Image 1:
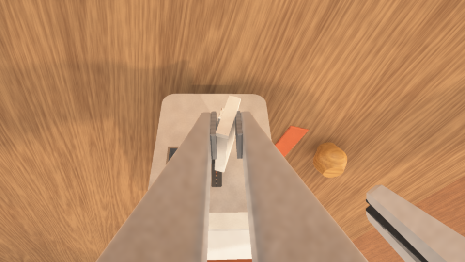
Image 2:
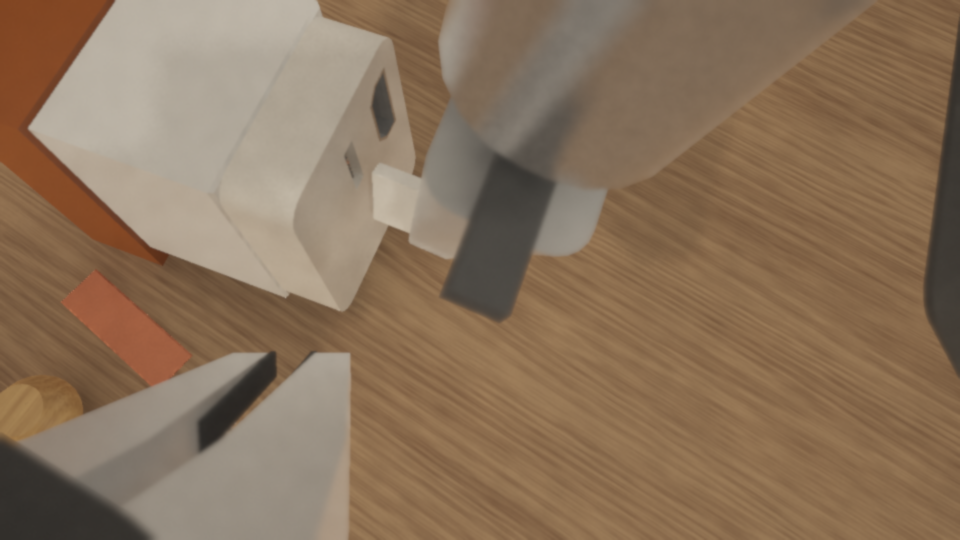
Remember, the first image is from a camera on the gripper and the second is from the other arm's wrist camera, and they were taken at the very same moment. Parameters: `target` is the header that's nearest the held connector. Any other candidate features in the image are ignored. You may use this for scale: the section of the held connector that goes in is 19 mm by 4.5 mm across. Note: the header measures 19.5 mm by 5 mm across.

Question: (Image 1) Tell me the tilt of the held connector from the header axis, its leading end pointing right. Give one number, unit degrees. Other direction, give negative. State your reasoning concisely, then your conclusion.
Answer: Leading end at (224, 154)
20 mm back along its center line: (227, 127)
If it were straight, that would be at (225, 127)
The difference has a component of 2.0 px right
At about 2.43 px/mm, that's 2.0 / 2.43 = 0.8 mm
Its back end leans asin(0.8 / 20) = 2° that way, so its leading end points left
=> -2
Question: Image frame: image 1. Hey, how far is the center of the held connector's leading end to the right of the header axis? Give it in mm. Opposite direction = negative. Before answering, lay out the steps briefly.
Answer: Leading end at (224, 154), header at (216, 168)
Gap along the axis ≈ 7.7 mm
Pushed straight in, it lands at (224, 163)
Its miss has a component of 7.6 px right
Scale that way ≈ 2.08 px/mm
Offset = 7.6 / 2.08 = 3.7 mm
=> +3.7
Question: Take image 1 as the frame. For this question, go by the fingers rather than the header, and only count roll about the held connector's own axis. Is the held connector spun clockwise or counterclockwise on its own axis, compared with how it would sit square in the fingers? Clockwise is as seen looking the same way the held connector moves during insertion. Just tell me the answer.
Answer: Clockwise
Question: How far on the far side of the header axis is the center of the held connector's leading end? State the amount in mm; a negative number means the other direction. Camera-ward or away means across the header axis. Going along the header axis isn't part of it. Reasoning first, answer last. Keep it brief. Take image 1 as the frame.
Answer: Image 1: leading end at (224, 154), header at (216, 168)
Image 2: leading end at (376, 191), header at (354, 166)
Let g be the gap along the axis, d the offset away from image 1's camera, and s the offset to the right in image 1
s ≈ 3.7 mm
In image 1 it looks 6.4 mm out along the axis: 0.52 g + 0.86 d - 0.02 s = 6.4
In image 2 it looks 7.6 mm out along the axis: 0.94 g + 0.31 d - 0.15 s = 7.6
Solving: g = 7.7 mm, d = 2.9 mm
=> +2.9
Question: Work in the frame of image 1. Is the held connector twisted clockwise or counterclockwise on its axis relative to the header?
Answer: Clockwise
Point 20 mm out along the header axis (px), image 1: (216, 144)
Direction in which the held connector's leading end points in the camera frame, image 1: [-0.08, 0.62, 0.78]
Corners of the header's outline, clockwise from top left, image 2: (351, 140), (363, 175), (356, 190), (343, 155)
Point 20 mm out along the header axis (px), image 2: (421, 189)
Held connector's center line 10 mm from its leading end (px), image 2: (409, 204)
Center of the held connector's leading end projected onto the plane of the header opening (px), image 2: (350, 182)
